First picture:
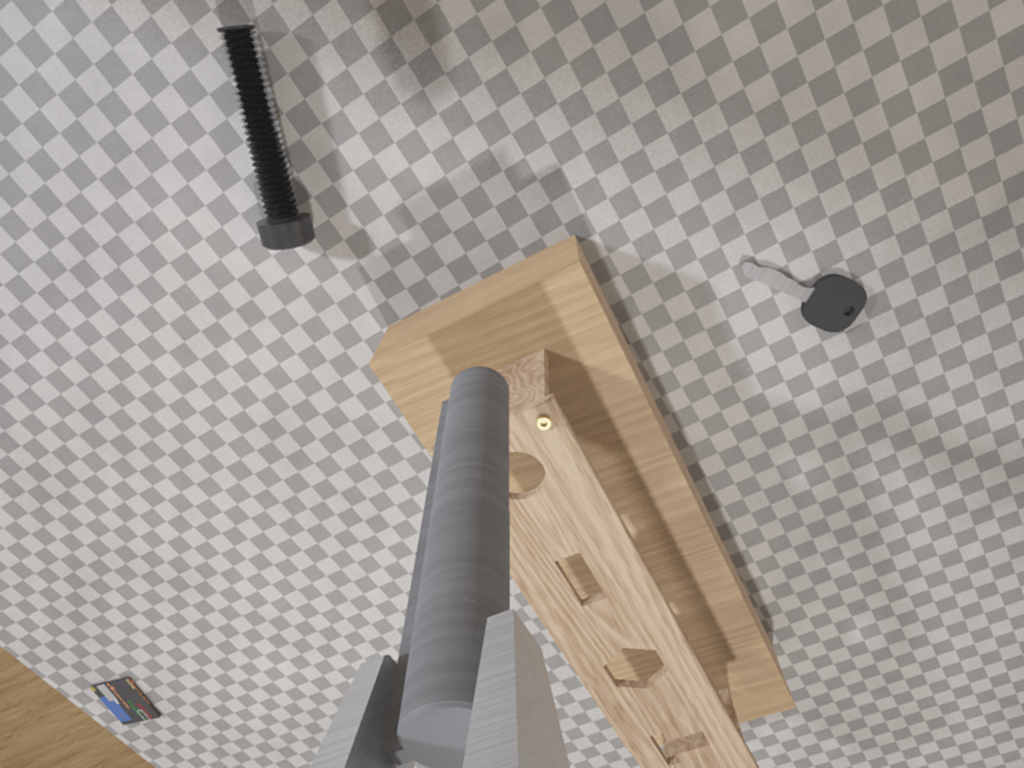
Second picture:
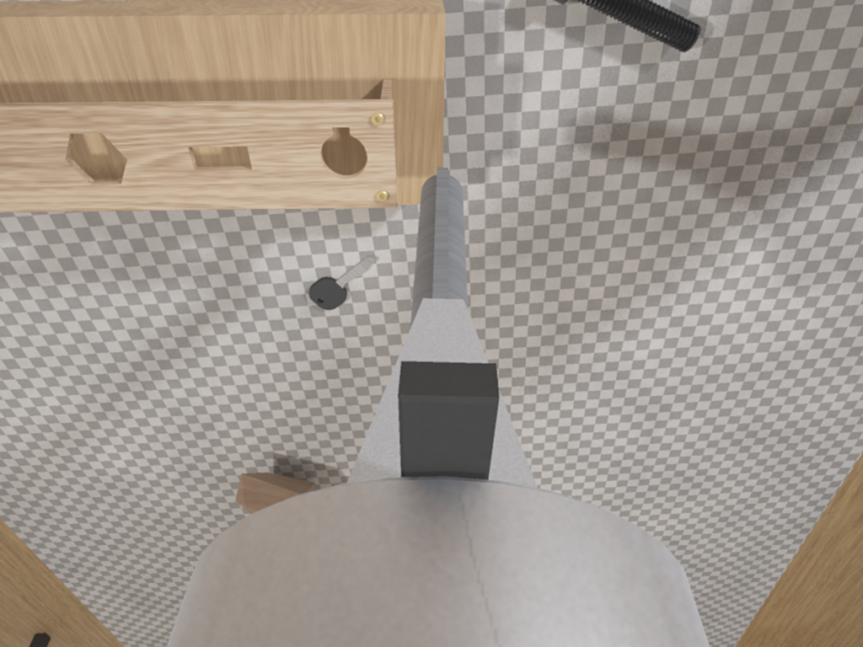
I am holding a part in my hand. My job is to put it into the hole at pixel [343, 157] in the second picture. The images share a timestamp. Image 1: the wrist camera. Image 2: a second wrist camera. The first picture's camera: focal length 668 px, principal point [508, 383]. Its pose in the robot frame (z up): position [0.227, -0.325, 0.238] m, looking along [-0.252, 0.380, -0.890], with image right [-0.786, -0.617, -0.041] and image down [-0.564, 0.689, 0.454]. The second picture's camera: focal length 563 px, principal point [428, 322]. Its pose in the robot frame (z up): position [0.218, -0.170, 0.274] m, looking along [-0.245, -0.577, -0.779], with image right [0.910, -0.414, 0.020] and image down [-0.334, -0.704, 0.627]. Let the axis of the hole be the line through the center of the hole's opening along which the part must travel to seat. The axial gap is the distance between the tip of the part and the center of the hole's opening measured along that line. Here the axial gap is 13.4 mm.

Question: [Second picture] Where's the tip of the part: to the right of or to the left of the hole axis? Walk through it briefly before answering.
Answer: Tip at [441, 192], hole at [343, 157]
Gap along the axis ≈ 13.4 mm
Pushed straight in, it lands at [440, 176]
Its miss has a component of 97.8 px right
Scale that way ≈ 2.71 px/mm
Offset = 97.8 / 2.71 = 36.1 mm
Answer: right
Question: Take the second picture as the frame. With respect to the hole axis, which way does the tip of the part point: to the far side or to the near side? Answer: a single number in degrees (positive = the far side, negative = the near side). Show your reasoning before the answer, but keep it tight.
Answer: Tip at [441, 192]
50 mm back along its center line: [440, 273]
If it were straight, that would be at [448, 270]
The difference has a component of 3.9 px to the far side
At about 2.92 px/mm, that's 3.9 / 2.92 = 1.3 mm
Its tail end leans asin(1.3 / 50) = 1° that way, so its tip points to the near side
Answer: -1
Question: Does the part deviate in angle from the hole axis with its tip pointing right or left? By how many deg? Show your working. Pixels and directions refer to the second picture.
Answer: Tip at [441, 192]
50 mm back along its center line: [440, 273]
If it were straight, that would be at [448, 270]
The difference has a component of 7.7 px left
At about 3.46 px/mm, that's 7.7 / 3.46 = 2.2 mm
Its tail end leans asin(2.2 / 50) = 3° that way, so its tip points right
Answer: 3 degrees right
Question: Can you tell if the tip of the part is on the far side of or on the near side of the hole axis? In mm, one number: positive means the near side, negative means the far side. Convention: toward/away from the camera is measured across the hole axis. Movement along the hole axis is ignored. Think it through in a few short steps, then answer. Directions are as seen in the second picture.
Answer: The second picture: tip at [441, 192], hole at [343, 157]
The first picture: tip at [479, 391], hole at [517, 476]
Let g be the gap along the axis, d the offset away from the second picture's camera, and s the offset to the right in the second picture
s ≈ 36.0 mm
In the second picture it looks 2.2 mm out along the axis: 0.4 g + 0.9 d - 0.19 s = 2.2
In the first picture it looks -20.8 mm out along the axis: 0.57 g - 0.33 d - 0.75 s = -20.8
Solving: g = 13.3 mm, d = 4.1 mm
Answer: -4.1
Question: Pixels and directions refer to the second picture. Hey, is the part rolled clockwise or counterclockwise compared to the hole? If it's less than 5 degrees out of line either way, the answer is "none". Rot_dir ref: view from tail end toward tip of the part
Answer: none
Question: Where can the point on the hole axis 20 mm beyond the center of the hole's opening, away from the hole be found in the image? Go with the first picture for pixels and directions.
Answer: [514, 519]
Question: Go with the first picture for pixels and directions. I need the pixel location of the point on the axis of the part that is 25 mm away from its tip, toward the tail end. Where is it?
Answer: [475, 447]
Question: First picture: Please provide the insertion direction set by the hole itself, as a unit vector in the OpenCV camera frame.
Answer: [0.04, -0.45, 0.89]
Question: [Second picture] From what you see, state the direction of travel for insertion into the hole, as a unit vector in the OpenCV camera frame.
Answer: [-0.02, -0.63, 0.78]
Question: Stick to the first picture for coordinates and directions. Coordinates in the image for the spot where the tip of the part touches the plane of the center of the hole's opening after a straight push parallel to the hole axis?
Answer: [483, 368]
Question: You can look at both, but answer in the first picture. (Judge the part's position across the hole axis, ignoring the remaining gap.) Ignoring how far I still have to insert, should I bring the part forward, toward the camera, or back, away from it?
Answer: I should bring it back.
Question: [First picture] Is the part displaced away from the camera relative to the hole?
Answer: No
